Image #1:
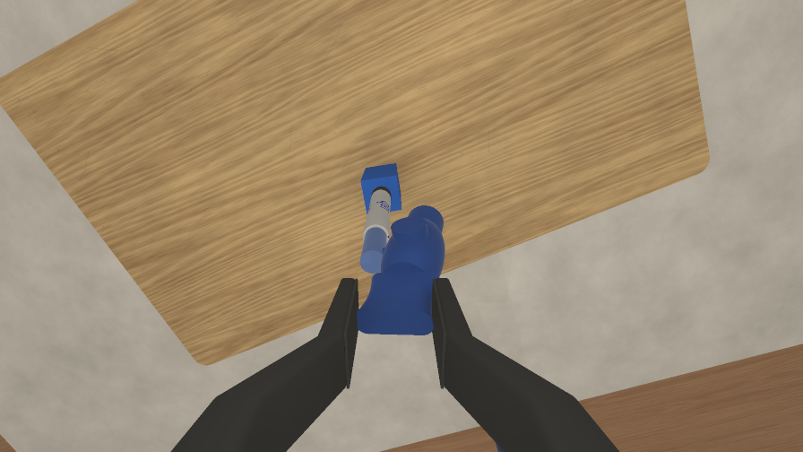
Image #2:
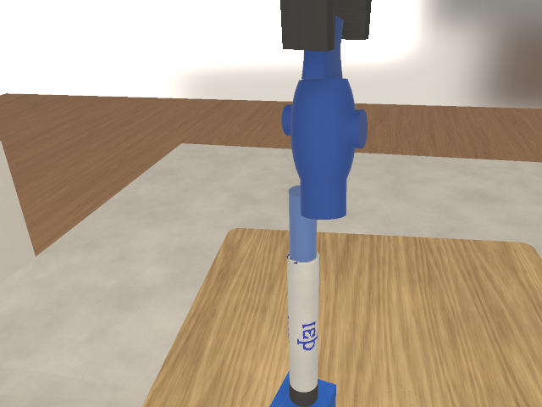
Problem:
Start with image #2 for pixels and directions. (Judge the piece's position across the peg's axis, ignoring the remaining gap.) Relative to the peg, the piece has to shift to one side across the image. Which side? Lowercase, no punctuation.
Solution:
left
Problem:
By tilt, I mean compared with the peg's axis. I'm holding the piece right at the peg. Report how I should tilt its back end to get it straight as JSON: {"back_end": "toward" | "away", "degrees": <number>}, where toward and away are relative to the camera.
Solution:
{"back_end": "toward", "degrees": 14.5}
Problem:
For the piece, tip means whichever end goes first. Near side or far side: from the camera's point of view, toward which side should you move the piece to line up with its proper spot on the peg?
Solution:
Far side
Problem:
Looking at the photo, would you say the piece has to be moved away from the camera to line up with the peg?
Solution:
Yes
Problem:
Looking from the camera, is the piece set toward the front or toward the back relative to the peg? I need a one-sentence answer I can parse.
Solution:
It is set toward the front.
